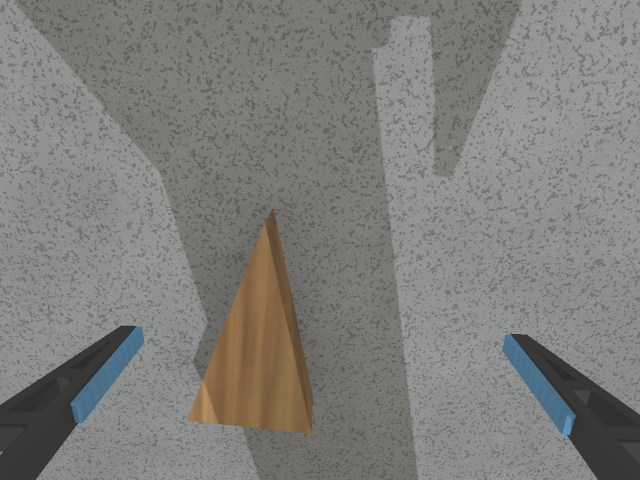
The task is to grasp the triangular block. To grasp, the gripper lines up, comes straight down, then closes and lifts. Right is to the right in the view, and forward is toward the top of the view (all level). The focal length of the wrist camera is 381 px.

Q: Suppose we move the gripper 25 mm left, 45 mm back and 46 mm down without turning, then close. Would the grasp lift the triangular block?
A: Yes.
